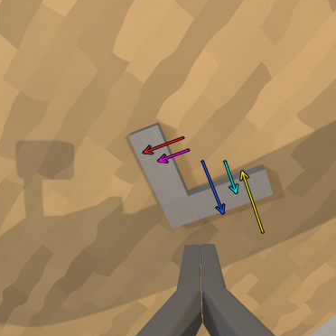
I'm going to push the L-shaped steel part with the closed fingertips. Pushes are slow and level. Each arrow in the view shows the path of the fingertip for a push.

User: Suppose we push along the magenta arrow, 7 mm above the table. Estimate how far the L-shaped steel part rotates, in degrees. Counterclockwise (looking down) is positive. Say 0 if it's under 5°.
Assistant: 18

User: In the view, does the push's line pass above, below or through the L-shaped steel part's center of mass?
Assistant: Above it

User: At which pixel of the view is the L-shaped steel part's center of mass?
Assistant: (193, 184)

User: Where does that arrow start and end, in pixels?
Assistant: From (188, 150) to (159, 160)
